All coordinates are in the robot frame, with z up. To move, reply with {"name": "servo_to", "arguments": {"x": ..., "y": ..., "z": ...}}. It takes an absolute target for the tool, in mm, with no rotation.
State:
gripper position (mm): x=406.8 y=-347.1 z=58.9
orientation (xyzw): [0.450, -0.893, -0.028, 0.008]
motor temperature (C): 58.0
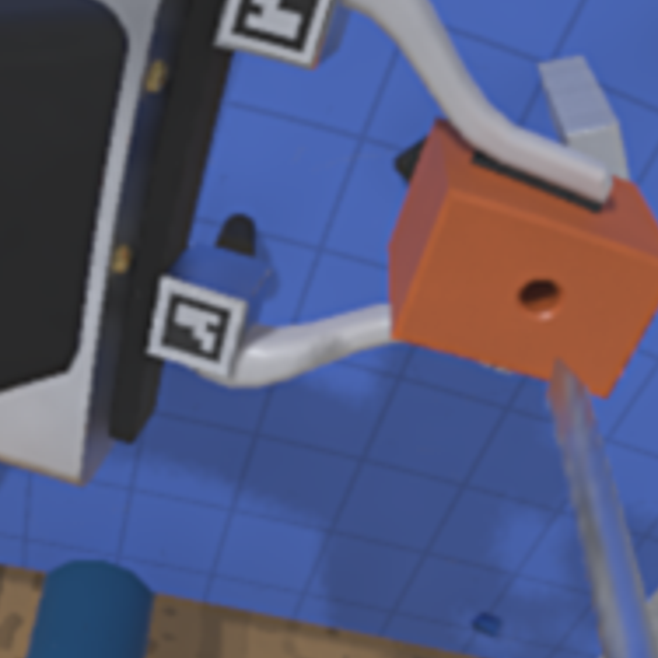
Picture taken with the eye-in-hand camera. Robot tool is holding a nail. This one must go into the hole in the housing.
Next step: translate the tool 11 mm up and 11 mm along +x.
{"name": "servo_to", "arguments": {"x": 417.8, "y": -347.1, "z": 69.9}}
